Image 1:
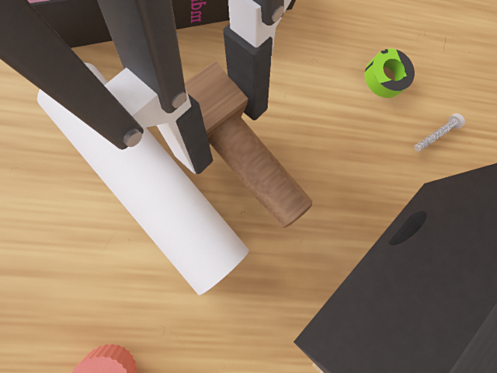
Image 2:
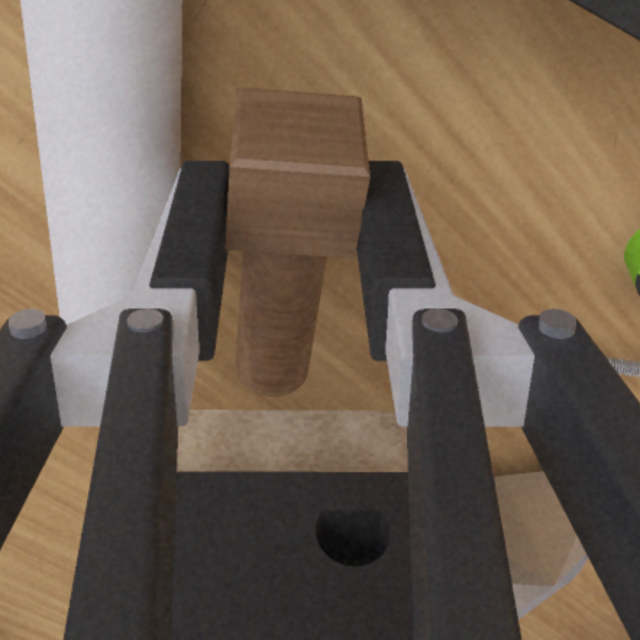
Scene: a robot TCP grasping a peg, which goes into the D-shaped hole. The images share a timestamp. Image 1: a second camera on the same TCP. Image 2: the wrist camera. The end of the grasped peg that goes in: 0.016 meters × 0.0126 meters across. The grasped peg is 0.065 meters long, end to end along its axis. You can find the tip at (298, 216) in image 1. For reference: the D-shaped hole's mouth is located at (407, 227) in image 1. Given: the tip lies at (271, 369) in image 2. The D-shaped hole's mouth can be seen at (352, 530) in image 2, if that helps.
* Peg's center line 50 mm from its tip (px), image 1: (215, 118)
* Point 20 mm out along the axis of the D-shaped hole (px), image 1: (365, 186)
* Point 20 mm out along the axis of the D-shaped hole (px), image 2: (357, 480)
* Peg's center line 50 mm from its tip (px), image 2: (292, 194)
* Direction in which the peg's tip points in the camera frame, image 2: [-0.09, 0.75, 0.65]
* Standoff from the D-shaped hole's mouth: 26.6 mm
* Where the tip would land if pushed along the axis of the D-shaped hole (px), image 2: (272, 439)
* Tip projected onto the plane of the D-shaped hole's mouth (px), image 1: (346, 264)

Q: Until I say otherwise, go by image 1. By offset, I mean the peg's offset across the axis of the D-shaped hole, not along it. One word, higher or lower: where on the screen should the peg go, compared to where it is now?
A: higher

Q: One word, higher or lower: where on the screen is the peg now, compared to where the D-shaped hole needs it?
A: lower

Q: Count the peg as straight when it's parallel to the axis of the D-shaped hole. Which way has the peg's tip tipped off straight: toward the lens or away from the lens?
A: Toward the lens, by 2°.

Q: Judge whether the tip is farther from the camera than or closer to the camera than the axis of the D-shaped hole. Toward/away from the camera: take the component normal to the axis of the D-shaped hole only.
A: Farther

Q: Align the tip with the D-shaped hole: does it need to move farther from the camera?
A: No
